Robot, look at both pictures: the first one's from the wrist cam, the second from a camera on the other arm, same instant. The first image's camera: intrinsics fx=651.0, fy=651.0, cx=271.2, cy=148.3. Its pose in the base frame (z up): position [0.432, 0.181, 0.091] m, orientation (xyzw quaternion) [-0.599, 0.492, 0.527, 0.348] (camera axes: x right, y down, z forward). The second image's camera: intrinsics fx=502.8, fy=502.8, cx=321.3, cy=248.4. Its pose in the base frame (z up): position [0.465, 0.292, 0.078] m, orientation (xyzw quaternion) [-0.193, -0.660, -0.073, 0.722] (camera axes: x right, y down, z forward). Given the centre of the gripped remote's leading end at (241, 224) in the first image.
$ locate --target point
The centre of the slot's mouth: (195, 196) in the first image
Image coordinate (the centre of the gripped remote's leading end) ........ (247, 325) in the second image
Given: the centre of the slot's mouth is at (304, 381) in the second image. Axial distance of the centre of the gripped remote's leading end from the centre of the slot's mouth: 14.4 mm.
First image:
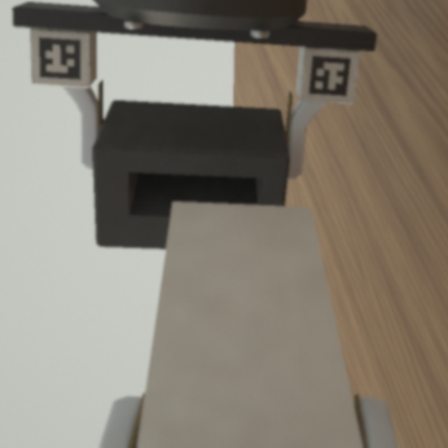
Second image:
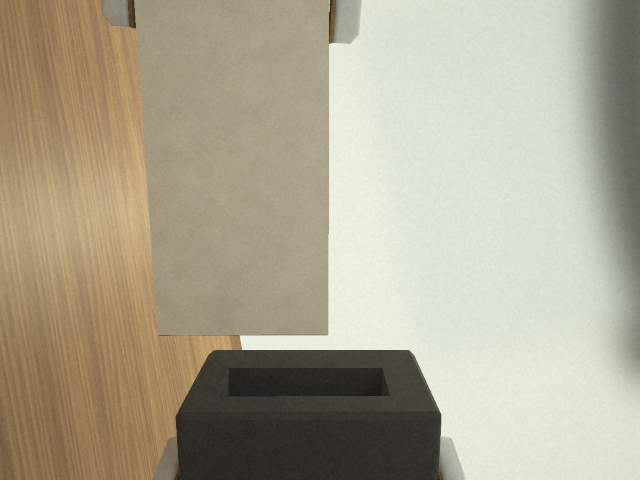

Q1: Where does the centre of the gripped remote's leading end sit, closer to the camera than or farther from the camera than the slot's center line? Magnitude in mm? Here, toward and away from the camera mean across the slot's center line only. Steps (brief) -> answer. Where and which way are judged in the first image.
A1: The first image: leading end at (241, 224), slot at (195, 196)
The second image: leading end at (247, 325), slot at (304, 381)
Let g be the gap along the axis, d the offset away from the first image's camera, and s the offset to the right in the first image
s ≈ 13.6 mm
In the first image it looks 7.0 mm out along the axis: 0.51 g + 0.86 d - 0.06 s = 7.0
In the second image it looks 13.2 mm out along the axis: 0.9 g + 0.44 d = 13.2
Solving: g = 14.4 mm, d = 0.6 mm
=> 0.6 mm farther
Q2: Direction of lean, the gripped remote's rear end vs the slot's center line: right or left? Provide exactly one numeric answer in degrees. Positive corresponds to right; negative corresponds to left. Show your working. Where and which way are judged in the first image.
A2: Leading end at (241, 224)
50 mm back along its center line: (245, 351)
If it were straight, that would be at (245, 351)
The difference has a component of 0.0 px left
At about 4.61 px/mm, that's 0.0 / 4.61 = 0.0 mm
Its rear end leans asin(0.0 / 50) = 0° that way
=> 0
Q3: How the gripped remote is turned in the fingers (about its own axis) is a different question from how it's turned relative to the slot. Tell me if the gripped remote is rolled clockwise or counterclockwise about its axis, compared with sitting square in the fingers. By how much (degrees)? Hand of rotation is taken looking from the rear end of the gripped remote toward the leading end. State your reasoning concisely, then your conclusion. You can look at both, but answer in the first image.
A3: Across its leading end, its midline runs from (172, 222) to (308, 227)
Square in the fingers, that would run from (172, 226) to (308, 223)
So it's rolled about 4° clockwise
=> 4° clockwise
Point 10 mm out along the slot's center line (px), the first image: (193, 214)
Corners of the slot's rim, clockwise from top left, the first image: (127, 171), (263, 178), (259, 220), (128, 215)
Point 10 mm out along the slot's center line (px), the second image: (304, 342)
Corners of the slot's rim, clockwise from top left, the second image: (228, 368), (382, 367), (390, 395), (216, 396)
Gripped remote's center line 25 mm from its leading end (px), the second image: (244, 222)
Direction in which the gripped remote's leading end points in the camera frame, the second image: [0.00, 0.98, 0.20]
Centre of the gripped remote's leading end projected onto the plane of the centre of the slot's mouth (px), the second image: (249, 381)
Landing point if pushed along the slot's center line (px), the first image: (240, 198)
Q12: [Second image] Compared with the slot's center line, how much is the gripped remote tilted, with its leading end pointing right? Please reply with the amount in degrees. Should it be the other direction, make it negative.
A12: 0
